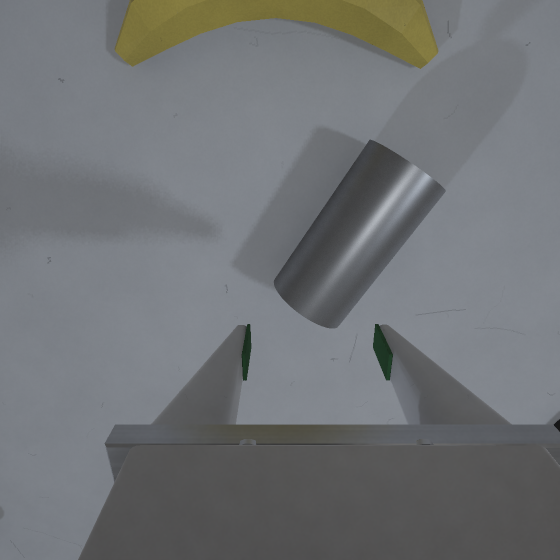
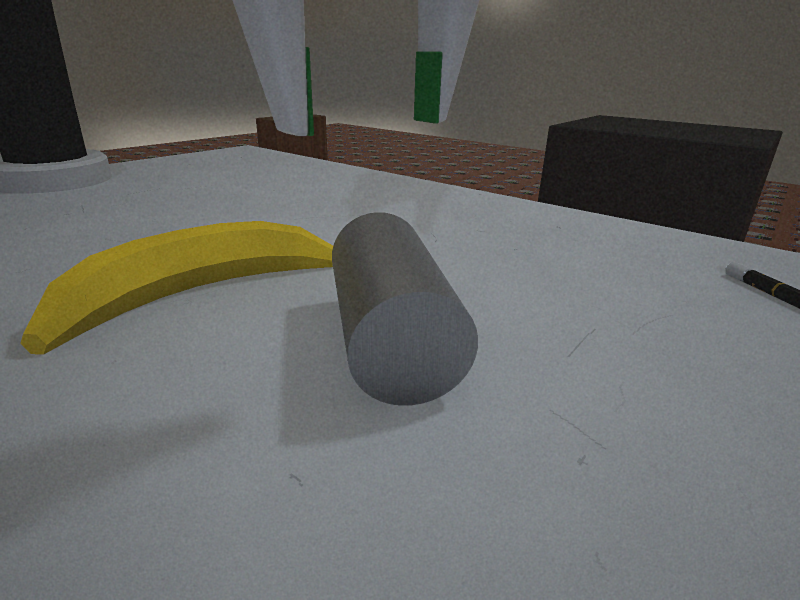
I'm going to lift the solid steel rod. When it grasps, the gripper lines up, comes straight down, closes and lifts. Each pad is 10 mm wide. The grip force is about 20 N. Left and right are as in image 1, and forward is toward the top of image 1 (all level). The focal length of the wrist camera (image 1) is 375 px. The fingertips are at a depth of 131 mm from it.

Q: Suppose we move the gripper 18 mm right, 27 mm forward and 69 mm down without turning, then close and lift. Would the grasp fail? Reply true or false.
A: true

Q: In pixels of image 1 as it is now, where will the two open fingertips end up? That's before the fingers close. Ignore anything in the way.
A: (296, 215) and (384, 215)

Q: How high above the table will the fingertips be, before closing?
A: 17 mm
